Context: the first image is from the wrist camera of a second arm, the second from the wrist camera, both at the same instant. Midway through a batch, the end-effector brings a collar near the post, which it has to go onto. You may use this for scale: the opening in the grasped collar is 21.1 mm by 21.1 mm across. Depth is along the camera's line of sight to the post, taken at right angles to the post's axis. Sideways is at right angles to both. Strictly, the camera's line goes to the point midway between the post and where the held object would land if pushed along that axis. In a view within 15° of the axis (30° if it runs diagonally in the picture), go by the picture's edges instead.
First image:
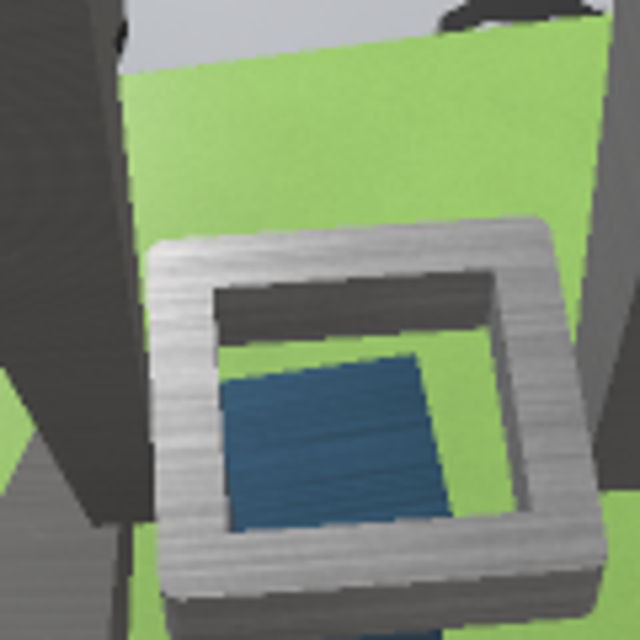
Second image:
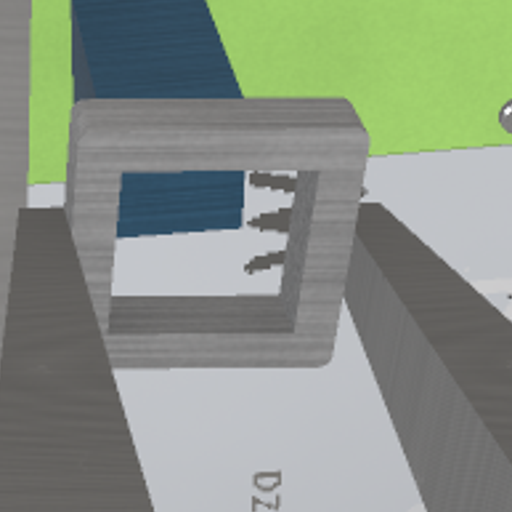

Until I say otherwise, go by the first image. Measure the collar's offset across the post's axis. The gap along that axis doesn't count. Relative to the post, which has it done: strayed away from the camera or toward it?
toward

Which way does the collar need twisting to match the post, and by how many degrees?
Counterclockwise, 5°

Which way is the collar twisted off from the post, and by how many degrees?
Clockwise, 5°

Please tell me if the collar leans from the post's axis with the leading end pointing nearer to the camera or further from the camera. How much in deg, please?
Nearer, 3°

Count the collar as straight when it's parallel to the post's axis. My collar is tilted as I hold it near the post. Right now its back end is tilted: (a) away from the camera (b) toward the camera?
a

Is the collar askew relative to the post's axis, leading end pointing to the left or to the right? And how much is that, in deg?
Right, 1°
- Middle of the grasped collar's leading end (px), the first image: [365, 452]
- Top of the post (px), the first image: [332, 456]
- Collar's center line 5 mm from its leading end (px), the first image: [366, 416]
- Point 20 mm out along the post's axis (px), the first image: [334, 316]
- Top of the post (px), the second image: [173, 175]
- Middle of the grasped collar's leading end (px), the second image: [198, 218]
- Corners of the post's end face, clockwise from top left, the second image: [101, 120], [248, 108], [242, 228], [103, 239]
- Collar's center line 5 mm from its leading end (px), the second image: [205, 241]
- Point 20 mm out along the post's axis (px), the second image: [204, 278]
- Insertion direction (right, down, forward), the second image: [0.00, -0.57, 0.82]
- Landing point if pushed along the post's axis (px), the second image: [190, 194]
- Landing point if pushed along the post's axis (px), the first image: [364, 483]
